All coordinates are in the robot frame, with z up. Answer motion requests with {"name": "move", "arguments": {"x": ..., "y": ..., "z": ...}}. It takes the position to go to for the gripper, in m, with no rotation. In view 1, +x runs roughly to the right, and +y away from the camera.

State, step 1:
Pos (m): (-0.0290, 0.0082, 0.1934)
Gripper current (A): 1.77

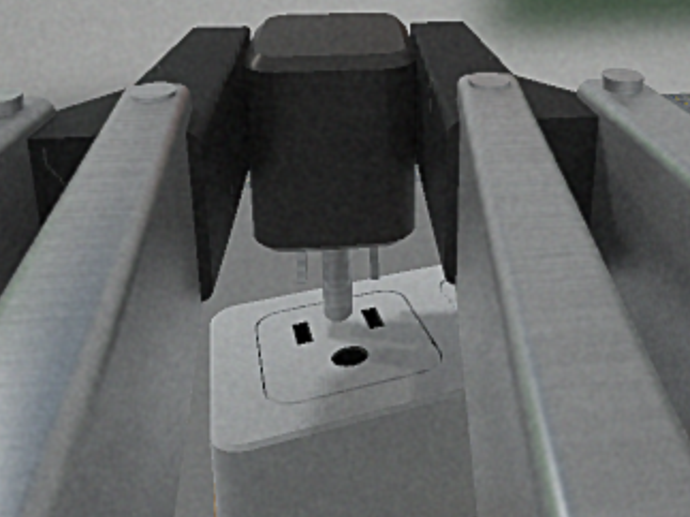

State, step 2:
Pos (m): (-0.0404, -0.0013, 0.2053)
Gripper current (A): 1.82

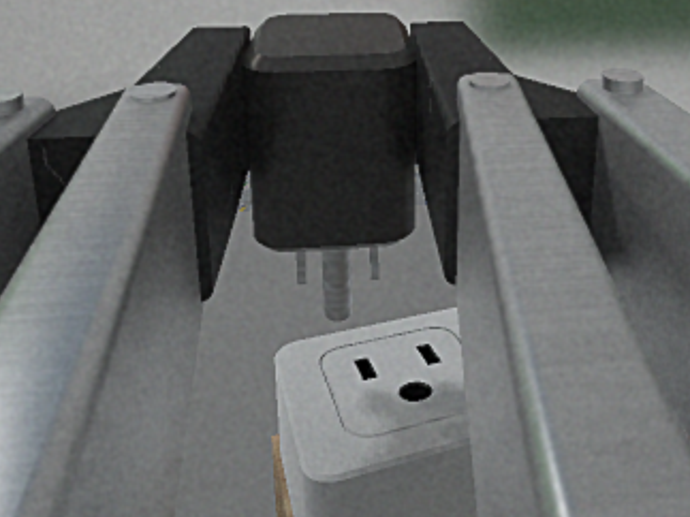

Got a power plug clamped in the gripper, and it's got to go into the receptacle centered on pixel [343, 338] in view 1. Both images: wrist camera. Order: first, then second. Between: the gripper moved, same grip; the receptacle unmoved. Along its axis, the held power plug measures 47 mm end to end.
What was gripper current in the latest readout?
1.82 A
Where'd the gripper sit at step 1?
(-0.0290, 0.0082, 0.1934)
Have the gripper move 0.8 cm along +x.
{"name": "move", "arguments": {"x": -0.0324, "y": -0.0013, "z": 0.2053}}
